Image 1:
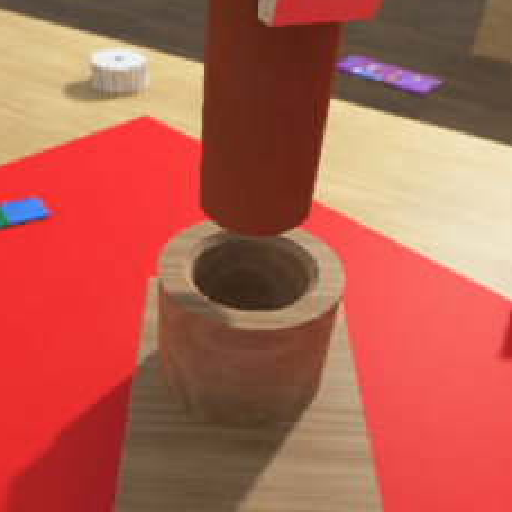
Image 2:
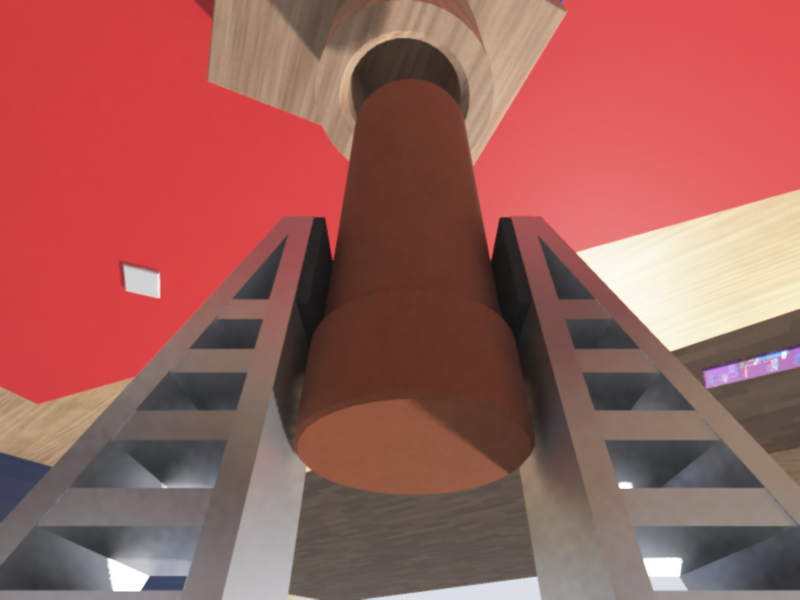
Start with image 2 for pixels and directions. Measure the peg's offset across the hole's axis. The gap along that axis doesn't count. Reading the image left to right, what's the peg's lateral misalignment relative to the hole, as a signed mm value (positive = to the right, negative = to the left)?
+1.3 mm

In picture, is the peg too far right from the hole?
Yes
